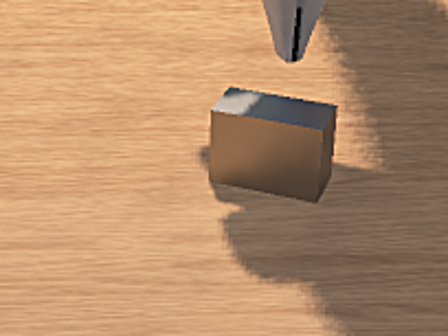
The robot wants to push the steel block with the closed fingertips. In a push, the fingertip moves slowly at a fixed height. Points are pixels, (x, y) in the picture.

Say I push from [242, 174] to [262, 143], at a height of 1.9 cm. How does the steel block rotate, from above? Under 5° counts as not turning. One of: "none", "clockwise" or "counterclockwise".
clockwise
